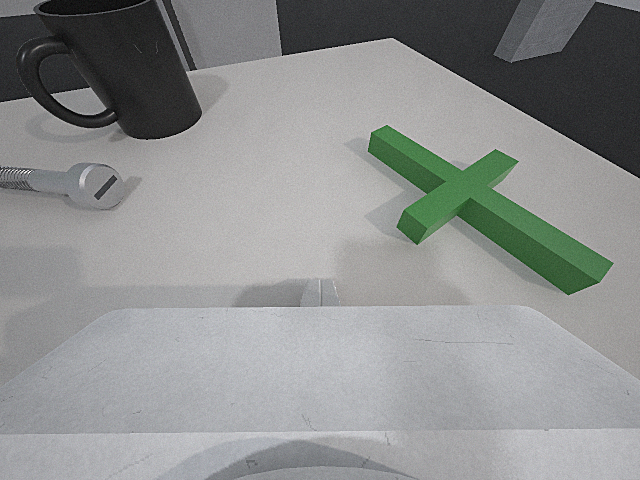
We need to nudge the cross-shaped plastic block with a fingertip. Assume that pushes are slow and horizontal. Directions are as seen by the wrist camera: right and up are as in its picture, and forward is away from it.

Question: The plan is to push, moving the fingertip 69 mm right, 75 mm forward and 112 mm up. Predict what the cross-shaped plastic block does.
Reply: It slides, and turns clockwise by about 20° (seen from above).

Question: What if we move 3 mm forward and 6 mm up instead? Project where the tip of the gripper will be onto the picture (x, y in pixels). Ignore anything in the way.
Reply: (320, 270)

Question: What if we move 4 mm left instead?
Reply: (312, 282)
